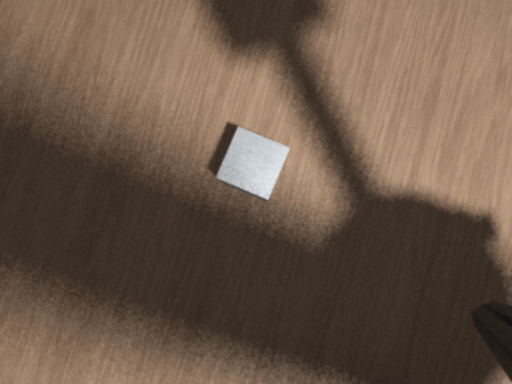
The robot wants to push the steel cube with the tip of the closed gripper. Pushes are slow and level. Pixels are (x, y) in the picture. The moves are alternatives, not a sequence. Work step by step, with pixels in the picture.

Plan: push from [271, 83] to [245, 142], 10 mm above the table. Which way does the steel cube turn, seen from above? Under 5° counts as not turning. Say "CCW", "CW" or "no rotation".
Center of mass: [253, 166]
Looking along the push, its line passes 9 mm right of the center of mass.
Pushing on the right turns it counterclockwise.
Answer: CCW

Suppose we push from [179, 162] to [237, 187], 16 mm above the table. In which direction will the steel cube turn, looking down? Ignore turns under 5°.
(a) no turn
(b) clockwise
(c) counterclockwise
Center of mass: [253, 166]
Looking along the push, its line passes 13 mm right of the center of mass.
Pushing on the right turns it counterclockwise.
Answer: c

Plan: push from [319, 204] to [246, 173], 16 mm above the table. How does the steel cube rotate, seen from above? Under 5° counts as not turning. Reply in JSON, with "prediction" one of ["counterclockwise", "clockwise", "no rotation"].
Center of mass: [253, 166]
Looking along the push, its line passes 5 mm left of the center of mass.
Pushing on the left turns it clockwise.
Answer: {"prediction": "clockwise"}

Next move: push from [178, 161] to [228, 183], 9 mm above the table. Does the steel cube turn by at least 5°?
Center of mass: [253, 166]
Looking along the push, its line passes 13 mm right of the center of mass.
Pushing on the right turns it counterclockwise.
Answer: Yes.

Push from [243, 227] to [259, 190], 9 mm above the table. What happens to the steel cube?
Center of mass: [253, 166]
Looking along the push, its line passes 8 mm right of the center of mass.
Pushing on the right turns it counterclockwise.
Answer: It slides, and turns counterclockwise by about 20° (seen from above).
